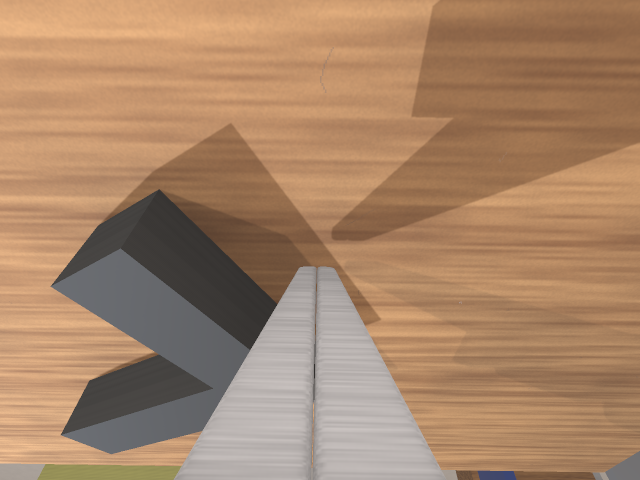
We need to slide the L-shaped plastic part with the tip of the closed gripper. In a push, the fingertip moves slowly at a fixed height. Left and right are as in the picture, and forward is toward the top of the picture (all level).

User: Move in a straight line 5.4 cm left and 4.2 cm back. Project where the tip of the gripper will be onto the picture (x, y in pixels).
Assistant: [173, 348]

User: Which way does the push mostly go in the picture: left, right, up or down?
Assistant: left

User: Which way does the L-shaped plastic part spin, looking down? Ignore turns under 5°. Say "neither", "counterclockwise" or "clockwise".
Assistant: counterclockwise
